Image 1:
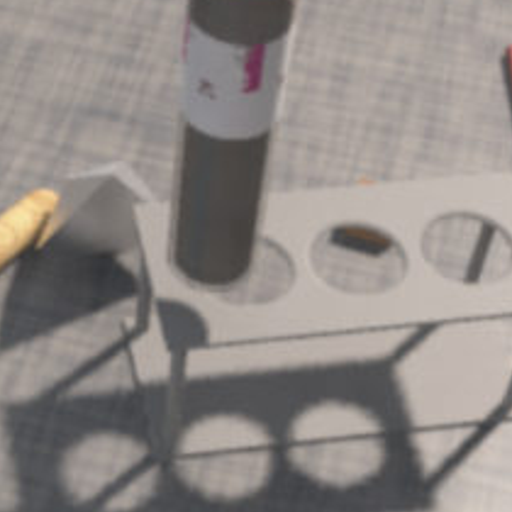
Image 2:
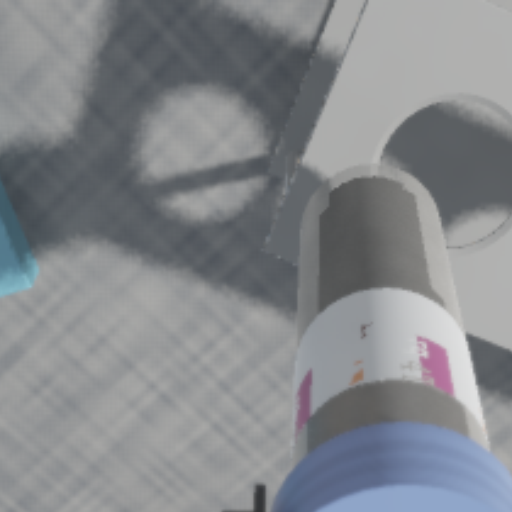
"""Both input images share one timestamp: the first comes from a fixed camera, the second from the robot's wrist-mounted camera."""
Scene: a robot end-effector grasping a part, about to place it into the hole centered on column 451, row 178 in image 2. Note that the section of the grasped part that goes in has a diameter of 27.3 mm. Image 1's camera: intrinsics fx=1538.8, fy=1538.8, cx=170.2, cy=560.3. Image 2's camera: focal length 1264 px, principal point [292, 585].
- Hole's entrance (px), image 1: [243, 268]
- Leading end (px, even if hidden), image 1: [211, 260]
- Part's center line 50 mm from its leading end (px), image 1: [227, 132]
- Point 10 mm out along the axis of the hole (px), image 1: [246, 245]
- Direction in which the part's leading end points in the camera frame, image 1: [-0.06, 0.53, 0.85]
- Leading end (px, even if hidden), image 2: [370, 232]
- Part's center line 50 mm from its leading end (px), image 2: [379, 343]
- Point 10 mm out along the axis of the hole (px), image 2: [456, 194]
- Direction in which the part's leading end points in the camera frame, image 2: [0.02, -0.59, 0.81]
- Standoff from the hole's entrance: 17.1 mm
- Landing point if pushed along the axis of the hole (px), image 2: [366, 203]
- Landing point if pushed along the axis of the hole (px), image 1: [206, 299]
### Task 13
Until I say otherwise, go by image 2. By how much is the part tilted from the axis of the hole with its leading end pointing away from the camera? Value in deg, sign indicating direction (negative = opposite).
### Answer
-0.3
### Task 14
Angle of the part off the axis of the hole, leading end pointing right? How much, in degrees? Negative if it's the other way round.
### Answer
1.0
